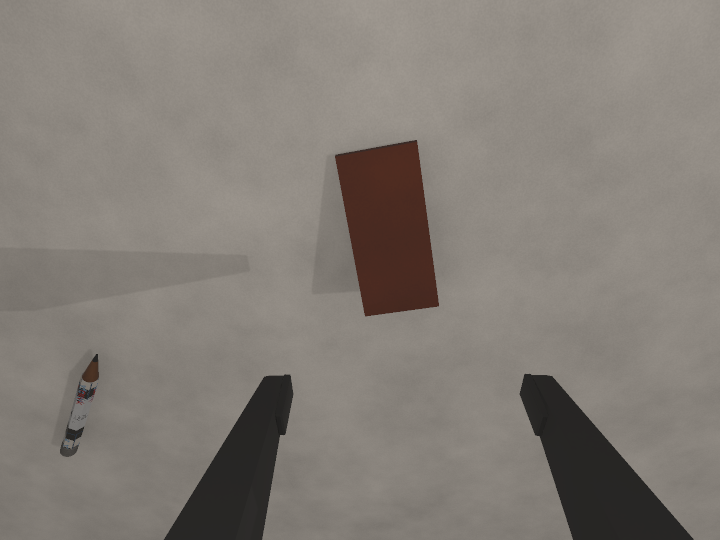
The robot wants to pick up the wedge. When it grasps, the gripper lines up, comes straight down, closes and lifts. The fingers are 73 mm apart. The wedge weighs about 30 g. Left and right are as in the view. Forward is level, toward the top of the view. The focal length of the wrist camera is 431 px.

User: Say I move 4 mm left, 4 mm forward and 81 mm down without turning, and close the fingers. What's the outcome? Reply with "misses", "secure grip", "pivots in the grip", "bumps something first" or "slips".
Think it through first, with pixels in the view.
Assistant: Open fingertips: [308, 249] and [462, 247]
Their height above the table: 7 mm
Way in: clear.
The fingers overlap it by 10 mm from their tips.
Width at the pads: 37 mm
Once gripped, the pads press on it about 10° from head-on.
Weight: about 30 g
Center of mass: [392, 247], 1 mm horizontally from the middle of where it's gripped
The pads can hold that.
Answer: secure grip

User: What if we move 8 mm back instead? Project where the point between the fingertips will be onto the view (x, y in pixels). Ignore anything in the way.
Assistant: [404, 400]

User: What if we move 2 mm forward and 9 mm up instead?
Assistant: [408, 402]

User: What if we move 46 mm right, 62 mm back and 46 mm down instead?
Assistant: [486, 404]

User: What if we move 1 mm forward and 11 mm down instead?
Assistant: [403, 357]
